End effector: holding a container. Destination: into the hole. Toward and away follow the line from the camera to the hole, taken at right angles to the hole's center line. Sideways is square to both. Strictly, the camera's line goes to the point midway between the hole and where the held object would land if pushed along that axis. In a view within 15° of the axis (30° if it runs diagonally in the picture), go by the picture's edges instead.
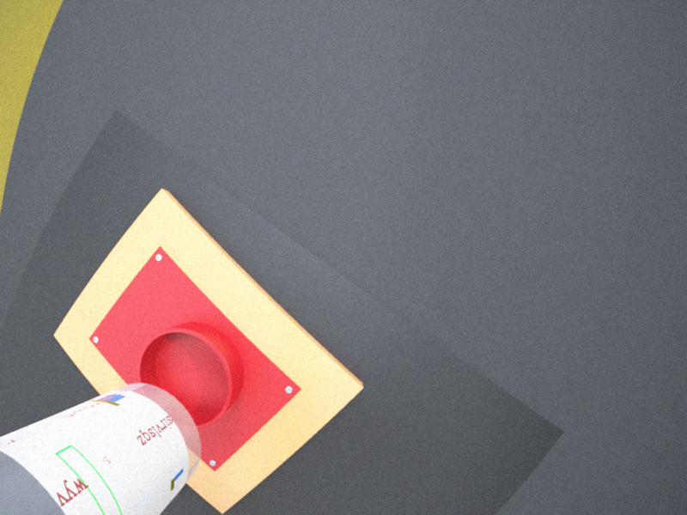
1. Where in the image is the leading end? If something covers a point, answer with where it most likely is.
(150, 436)
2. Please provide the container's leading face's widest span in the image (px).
105 px
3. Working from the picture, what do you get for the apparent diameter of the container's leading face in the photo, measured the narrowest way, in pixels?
79 px
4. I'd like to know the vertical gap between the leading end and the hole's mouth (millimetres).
43.3 mm
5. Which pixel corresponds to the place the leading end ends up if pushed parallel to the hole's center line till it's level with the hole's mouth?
(184, 407)
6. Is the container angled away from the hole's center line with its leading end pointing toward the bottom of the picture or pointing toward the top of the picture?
down
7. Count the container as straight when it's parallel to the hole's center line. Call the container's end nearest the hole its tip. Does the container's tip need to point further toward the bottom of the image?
No
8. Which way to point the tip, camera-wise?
Toward the camera.
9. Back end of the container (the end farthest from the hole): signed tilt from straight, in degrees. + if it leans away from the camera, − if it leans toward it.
-2°
